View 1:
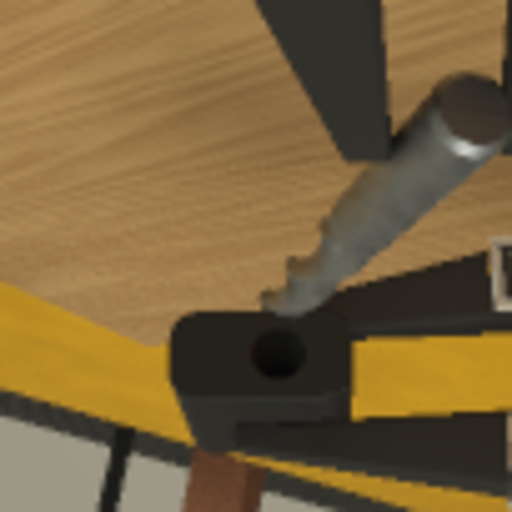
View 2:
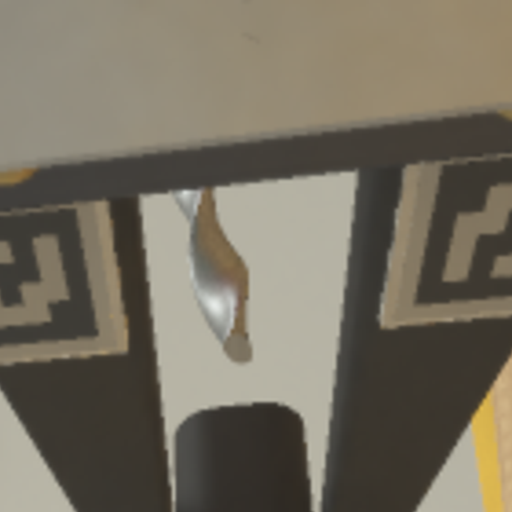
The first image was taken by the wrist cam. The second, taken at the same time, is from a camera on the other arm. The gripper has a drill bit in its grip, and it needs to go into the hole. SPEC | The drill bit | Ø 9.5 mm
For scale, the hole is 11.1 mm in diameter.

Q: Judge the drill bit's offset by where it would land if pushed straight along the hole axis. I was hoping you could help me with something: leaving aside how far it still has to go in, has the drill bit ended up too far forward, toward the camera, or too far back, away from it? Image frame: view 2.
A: forward
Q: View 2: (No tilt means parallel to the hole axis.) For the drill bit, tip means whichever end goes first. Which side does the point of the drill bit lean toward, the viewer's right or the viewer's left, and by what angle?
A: The viewer's right, 9.4°
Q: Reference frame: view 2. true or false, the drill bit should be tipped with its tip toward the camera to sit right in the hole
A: true
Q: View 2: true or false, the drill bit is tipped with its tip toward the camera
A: false
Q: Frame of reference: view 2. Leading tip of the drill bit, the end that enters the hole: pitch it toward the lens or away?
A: Toward the lens
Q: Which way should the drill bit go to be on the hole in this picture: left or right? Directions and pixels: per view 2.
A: left
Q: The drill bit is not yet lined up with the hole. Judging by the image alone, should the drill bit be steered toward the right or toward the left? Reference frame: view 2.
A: Toward the left
